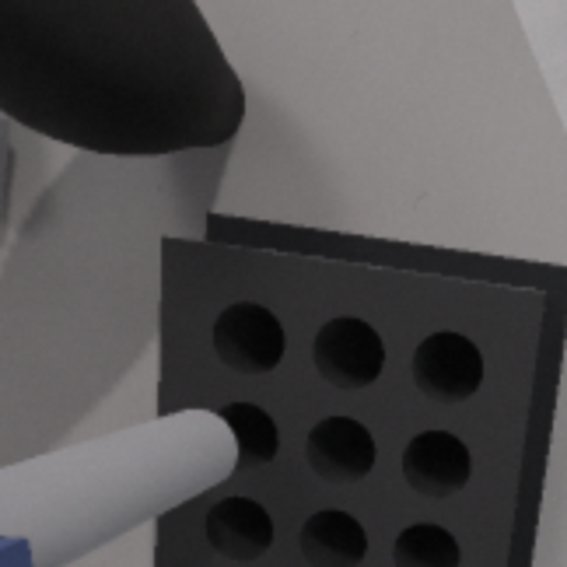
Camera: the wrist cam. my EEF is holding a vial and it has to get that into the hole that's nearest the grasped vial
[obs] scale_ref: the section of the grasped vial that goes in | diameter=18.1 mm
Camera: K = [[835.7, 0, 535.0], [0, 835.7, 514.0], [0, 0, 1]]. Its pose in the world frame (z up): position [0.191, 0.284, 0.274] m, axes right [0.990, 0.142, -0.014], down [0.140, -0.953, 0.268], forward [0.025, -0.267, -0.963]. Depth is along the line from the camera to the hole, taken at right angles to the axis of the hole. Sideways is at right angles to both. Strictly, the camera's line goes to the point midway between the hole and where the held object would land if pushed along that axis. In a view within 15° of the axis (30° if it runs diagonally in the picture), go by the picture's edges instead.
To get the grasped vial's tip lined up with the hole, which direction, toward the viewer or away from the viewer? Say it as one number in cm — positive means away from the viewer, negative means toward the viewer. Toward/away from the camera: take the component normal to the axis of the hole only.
0.13

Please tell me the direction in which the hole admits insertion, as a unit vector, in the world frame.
[0.00, 0.00, -1.00]

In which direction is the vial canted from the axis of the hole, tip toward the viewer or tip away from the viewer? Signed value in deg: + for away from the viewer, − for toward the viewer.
-2

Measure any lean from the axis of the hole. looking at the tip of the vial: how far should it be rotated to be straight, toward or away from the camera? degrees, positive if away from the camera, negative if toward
+2°

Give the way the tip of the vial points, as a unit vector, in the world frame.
[0.04, 0.00, -1.00]

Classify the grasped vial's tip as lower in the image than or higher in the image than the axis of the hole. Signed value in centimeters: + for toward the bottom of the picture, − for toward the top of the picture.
-0.24

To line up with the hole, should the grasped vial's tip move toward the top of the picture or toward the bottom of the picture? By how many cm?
down, 0.24 cm

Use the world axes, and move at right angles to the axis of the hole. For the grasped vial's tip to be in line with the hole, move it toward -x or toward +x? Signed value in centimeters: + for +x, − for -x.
0.03

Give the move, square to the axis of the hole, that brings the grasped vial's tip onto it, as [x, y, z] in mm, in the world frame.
[0.3, -2.7, 0.0]
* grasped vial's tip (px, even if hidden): [201, 447]
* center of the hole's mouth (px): [244, 436]
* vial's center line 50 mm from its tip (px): [76, 500]
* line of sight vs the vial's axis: 27 degrees
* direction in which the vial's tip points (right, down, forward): [0.05, -0.26, 0.96]
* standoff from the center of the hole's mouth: 2.83 cm
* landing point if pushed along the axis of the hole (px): [243, 426]
